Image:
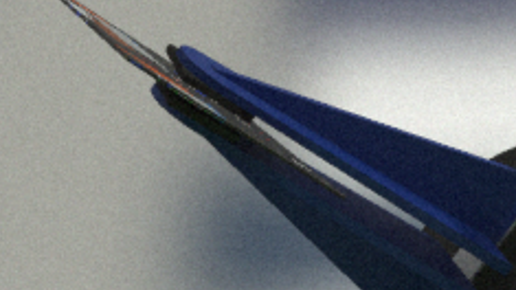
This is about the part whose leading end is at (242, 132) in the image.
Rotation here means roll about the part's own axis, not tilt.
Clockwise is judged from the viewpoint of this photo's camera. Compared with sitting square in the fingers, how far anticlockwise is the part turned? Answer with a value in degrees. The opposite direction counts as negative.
-2
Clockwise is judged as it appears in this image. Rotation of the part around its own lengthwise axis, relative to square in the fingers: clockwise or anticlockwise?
Clockwise
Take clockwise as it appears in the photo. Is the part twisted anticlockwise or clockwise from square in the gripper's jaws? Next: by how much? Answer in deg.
Clockwise, 2 degrees
